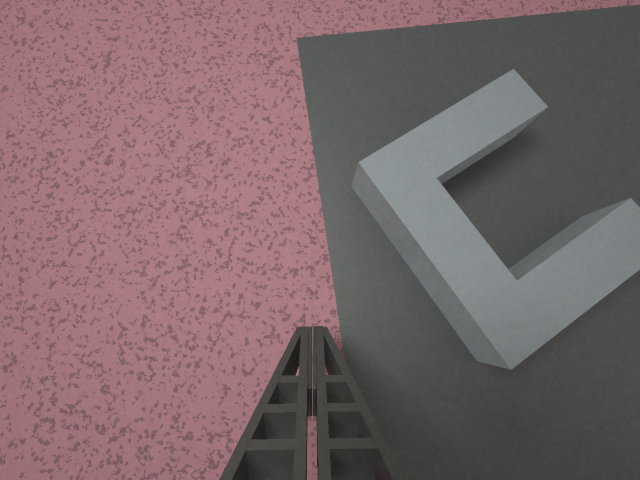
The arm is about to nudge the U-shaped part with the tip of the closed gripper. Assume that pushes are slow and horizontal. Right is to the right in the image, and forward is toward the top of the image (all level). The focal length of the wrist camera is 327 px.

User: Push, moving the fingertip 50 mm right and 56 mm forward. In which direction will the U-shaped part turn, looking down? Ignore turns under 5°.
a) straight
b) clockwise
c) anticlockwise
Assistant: b

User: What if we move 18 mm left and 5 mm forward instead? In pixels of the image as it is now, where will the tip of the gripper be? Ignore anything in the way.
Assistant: [270, 326]

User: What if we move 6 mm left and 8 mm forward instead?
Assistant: [298, 319]

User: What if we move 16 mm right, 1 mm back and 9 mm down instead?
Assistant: [347, 340]

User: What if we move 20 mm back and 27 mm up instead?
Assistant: [311, 408]

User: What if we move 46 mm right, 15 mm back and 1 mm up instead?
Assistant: [424, 376]
